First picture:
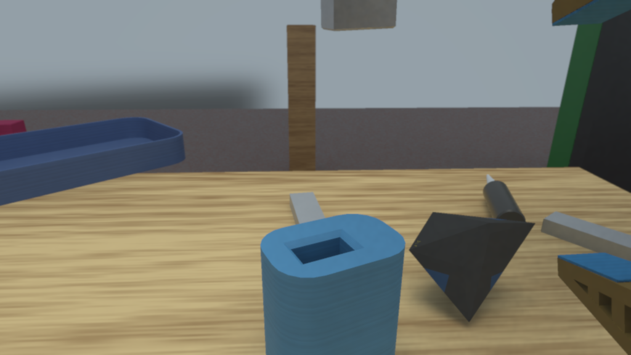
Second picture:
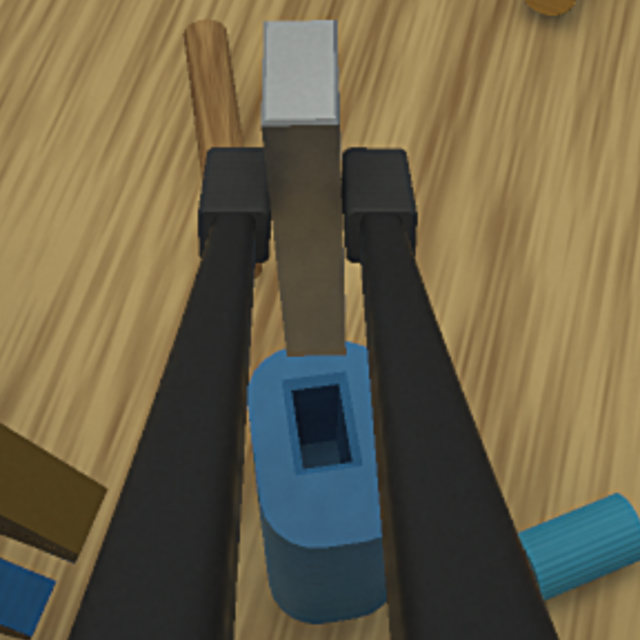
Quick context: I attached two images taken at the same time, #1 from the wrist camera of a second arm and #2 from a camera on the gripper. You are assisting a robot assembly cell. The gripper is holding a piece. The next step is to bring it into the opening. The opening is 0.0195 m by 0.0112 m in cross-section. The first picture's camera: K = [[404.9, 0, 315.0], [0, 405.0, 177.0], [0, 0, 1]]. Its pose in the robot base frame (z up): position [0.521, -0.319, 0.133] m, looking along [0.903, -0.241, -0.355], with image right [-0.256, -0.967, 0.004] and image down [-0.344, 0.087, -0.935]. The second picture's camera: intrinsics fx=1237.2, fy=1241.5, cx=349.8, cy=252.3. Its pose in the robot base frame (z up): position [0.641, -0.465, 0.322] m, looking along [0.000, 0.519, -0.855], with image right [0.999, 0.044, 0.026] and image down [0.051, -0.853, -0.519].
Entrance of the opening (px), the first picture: (323, 245)
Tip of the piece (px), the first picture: (357, 28)
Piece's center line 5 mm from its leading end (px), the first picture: (358, 9)
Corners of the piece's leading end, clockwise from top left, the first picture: (323, 29), (378, 26), (392, 28), (335, 31)
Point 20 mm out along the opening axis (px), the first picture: (323, 191)
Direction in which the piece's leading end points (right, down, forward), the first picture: [0.03, 0.92, 0.40]
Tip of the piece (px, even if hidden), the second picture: (316, 310)
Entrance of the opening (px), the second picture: (321, 422)
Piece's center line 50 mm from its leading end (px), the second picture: (304, 127)
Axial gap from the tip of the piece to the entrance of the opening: 69.4 mm
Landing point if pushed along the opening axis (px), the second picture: (315, 460)
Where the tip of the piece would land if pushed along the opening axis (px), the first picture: (349, 243)
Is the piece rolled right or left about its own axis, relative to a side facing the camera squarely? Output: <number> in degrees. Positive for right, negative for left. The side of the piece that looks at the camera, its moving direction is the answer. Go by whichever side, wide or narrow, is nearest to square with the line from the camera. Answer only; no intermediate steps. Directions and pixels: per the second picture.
-3
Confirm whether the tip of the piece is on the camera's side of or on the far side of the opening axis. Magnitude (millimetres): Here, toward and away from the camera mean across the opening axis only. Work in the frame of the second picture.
Camera's side, 9.2 mm
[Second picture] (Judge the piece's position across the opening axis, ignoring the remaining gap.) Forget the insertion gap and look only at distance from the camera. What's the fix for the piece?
Move it away from the camera.
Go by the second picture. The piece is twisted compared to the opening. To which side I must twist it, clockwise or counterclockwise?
Counterclockwise
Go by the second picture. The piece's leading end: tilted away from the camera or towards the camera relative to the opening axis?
Towards
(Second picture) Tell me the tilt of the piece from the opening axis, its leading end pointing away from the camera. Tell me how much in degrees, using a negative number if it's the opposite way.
-2
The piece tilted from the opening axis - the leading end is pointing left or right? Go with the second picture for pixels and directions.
Right
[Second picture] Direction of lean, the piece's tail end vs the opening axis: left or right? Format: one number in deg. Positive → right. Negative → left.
-2
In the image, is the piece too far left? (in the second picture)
Yes
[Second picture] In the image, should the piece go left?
No
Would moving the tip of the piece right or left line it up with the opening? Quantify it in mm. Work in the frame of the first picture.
Left, 9.0 mm
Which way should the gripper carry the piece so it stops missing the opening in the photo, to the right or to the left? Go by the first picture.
It should carry it to the left.
